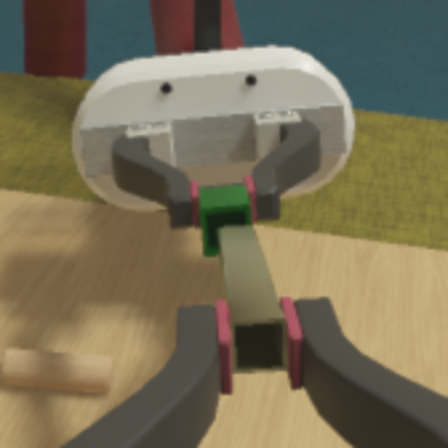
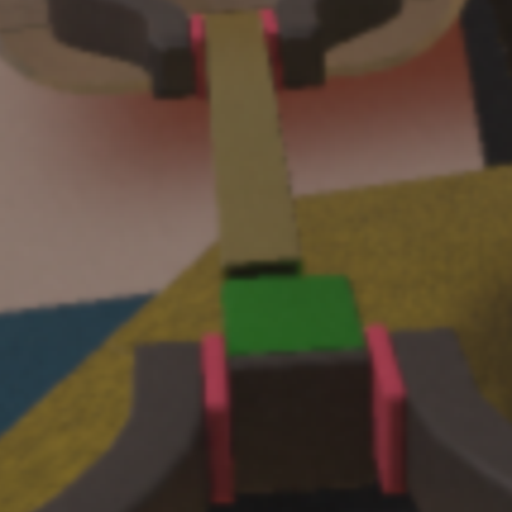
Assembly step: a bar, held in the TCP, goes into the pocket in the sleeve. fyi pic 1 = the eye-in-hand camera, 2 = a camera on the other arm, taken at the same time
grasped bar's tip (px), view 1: (236, 244)
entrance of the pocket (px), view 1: (227, 231)
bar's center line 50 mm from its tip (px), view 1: (246, 289)
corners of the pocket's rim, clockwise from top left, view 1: (205, 213), (245, 210), (248, 248), (208, 251)
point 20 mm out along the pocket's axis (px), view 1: (230, 254)
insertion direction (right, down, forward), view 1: [0.03, -0.29, 0.96]
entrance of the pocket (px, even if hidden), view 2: (287, 337)
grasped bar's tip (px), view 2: (264, 296)
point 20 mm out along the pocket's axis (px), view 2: (277, 275)
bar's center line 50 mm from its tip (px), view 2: (245, 134)
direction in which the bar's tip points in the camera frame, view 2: [0.00, 0.44, -0.90]
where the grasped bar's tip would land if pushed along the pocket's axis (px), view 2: (269, 337)
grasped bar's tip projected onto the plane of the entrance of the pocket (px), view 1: (234, 230)

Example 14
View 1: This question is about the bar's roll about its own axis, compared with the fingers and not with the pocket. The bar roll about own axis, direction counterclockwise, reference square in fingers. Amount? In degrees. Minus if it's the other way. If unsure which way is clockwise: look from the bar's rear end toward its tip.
0

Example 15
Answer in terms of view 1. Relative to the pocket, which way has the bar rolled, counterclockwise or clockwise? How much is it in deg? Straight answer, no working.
clockwise, 2°

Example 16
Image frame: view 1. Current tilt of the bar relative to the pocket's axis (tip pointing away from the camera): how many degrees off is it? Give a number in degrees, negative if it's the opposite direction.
7

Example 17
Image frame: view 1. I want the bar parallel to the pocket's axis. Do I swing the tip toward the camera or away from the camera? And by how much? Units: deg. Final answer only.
toward, 7°
